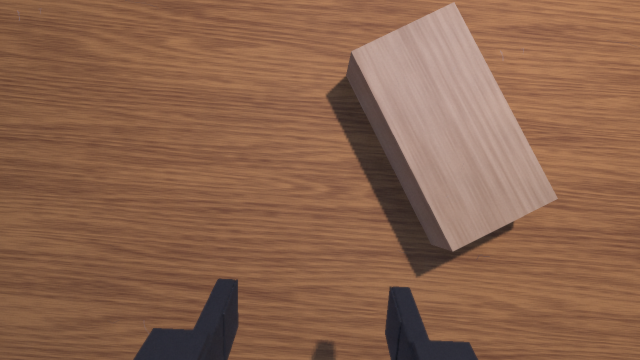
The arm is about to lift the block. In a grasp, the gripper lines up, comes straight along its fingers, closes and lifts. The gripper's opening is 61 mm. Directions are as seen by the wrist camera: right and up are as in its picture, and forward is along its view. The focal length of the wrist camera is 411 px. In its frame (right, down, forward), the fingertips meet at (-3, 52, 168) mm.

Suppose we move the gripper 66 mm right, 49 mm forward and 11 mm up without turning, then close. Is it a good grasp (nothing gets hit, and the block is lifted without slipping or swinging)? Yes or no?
No

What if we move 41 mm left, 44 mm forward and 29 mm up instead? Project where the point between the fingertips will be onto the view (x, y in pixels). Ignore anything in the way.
(235, 224)

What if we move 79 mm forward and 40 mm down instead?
(315, 332)

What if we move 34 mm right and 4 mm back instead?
(398, 309)

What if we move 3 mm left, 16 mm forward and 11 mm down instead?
(306, 320)
